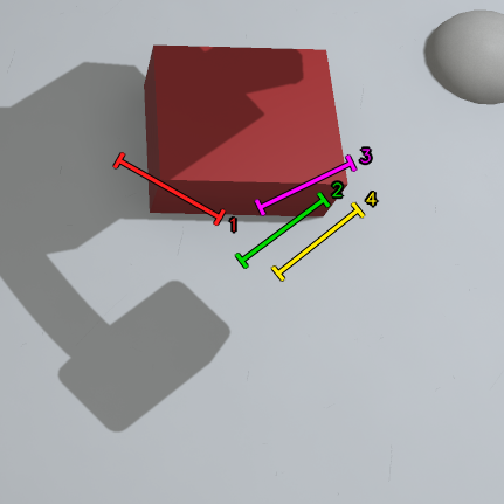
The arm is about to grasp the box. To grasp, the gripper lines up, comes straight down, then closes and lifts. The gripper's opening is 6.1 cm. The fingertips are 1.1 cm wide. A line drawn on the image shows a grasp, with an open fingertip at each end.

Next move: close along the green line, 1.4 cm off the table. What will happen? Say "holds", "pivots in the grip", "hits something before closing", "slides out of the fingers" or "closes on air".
hits something before closing
